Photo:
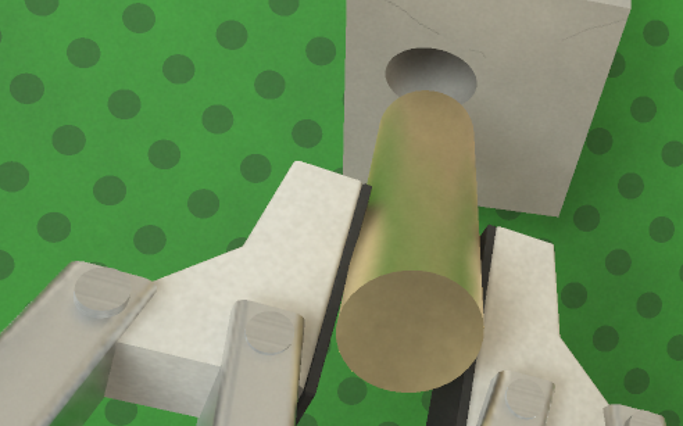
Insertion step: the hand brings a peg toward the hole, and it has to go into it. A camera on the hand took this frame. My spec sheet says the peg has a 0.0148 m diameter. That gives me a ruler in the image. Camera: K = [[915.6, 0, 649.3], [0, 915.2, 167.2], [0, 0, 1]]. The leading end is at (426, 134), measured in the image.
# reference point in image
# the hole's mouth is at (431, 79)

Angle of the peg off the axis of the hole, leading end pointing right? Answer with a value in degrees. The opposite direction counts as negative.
-2
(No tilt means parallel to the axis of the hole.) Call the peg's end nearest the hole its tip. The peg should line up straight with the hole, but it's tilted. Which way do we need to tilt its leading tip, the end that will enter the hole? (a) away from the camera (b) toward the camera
b
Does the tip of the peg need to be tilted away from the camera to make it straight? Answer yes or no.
no
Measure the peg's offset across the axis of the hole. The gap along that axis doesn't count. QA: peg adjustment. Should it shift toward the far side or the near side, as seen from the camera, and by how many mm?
Far side, 2.9 mm
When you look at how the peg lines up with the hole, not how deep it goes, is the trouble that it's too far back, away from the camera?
No
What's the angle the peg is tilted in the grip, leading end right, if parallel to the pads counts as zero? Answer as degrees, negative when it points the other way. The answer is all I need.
2
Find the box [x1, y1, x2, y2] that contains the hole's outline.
[385, 47, 476, 109]
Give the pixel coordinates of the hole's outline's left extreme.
(385, 71)
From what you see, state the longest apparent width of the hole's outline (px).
92
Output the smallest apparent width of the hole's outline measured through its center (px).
60
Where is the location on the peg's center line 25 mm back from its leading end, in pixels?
(421, 200)
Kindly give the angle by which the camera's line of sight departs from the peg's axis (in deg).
21
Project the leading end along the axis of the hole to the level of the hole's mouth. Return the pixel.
(437, 69)
